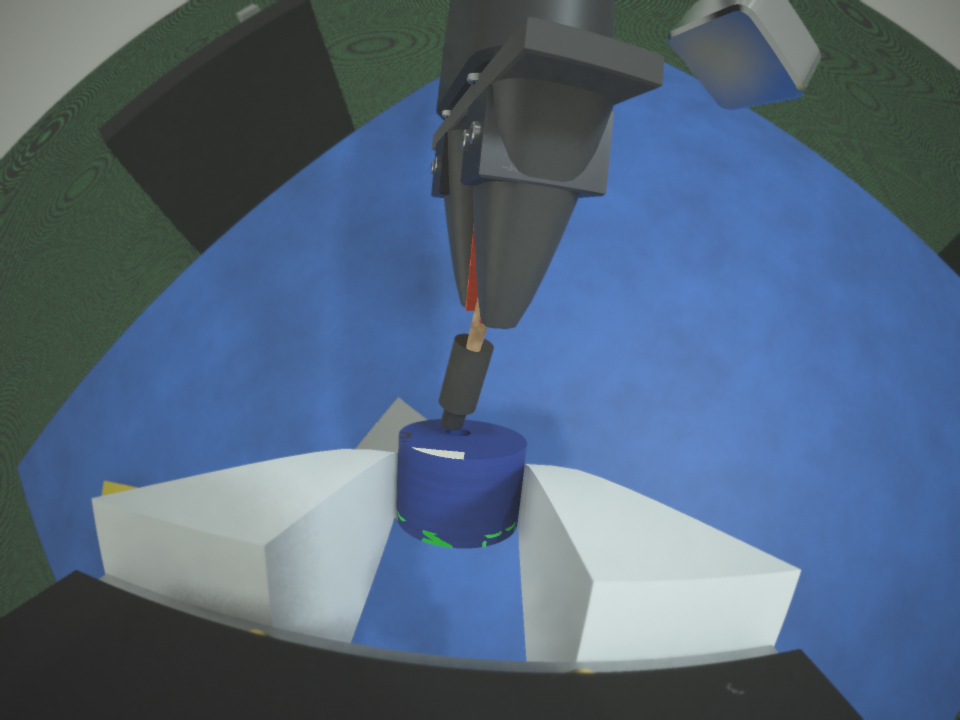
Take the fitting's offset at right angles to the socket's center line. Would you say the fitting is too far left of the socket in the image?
Yes
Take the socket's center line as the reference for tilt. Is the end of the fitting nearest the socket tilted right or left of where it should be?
left
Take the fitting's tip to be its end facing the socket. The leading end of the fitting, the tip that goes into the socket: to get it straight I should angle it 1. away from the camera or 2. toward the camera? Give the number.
2
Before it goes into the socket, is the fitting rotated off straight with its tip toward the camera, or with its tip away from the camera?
It's rotated with its tip away from the camera.
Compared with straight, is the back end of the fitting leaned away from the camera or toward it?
Toward the camera
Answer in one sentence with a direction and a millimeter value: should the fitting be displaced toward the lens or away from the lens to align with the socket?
It should be displaced 3 mm away from the lens.
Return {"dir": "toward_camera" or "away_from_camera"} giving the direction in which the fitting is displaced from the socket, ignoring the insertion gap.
{"dir": "toward_camera"}
